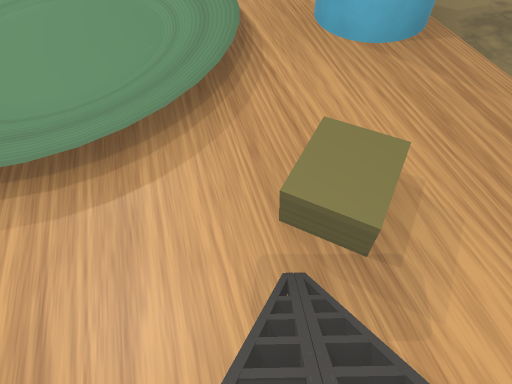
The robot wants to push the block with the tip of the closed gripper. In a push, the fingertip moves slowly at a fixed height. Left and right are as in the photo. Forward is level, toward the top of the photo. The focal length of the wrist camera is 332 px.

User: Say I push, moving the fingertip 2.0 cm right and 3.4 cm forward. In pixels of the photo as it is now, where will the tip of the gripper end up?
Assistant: (333, 203)

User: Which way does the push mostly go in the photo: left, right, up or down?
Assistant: up

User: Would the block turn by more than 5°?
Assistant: No

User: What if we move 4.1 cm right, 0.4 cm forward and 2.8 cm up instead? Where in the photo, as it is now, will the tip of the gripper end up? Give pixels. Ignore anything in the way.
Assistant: (427, 228)

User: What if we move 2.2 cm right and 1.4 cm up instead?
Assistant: (360, 261)

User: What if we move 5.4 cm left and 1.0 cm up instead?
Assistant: (146, 269)

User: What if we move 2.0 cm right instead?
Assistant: (347, 277)
